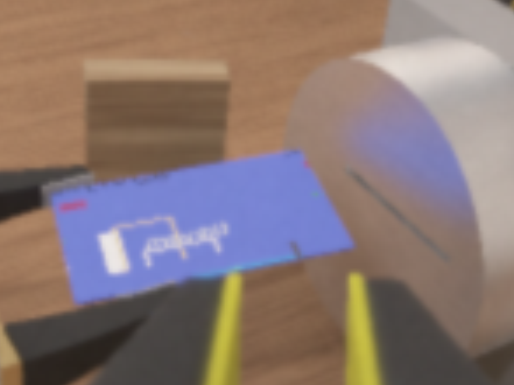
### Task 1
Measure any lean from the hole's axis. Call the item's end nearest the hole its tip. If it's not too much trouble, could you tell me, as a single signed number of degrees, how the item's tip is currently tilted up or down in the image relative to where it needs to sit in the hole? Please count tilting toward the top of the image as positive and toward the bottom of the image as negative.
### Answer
-6°
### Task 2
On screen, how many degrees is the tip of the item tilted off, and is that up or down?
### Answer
6°, down
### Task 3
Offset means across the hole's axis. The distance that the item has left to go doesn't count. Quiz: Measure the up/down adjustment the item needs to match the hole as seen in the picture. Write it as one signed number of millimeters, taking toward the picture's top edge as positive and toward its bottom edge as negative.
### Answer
-11.7 mm
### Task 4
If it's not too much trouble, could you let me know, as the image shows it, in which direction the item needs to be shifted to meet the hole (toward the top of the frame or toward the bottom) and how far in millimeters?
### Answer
Toward the bottom of the frame, 11.7 mm
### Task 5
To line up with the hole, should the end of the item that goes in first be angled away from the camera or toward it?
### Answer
away
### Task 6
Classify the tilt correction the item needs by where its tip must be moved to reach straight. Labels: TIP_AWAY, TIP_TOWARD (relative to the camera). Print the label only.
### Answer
TIP_AWAY
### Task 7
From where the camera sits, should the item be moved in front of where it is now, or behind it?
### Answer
in front
